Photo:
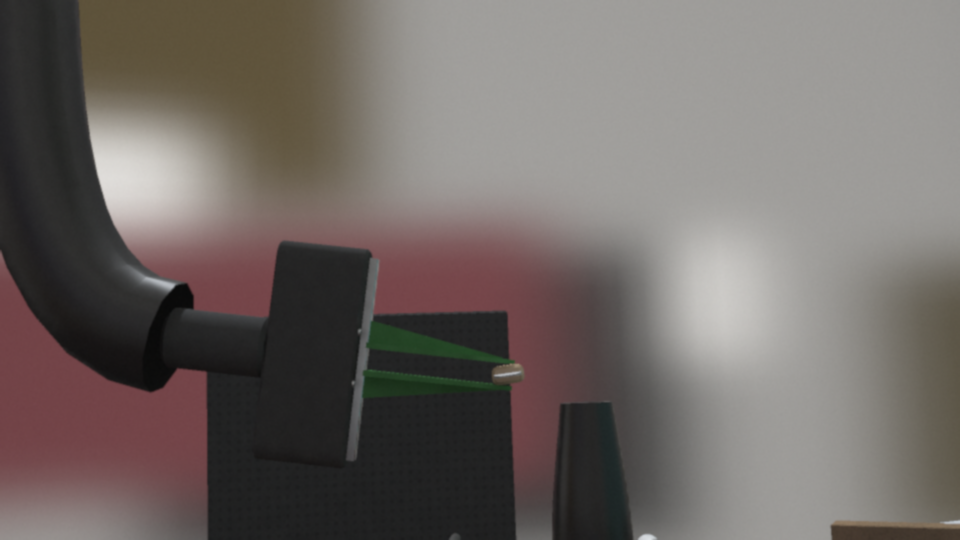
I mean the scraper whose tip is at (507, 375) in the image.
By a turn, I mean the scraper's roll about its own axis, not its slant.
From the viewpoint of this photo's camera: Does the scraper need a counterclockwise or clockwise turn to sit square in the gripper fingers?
Clockwise
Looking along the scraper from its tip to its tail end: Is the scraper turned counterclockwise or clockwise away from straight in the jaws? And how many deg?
14 degrees counterclockwise
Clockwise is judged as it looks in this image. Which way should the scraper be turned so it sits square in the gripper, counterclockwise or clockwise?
Clockwise
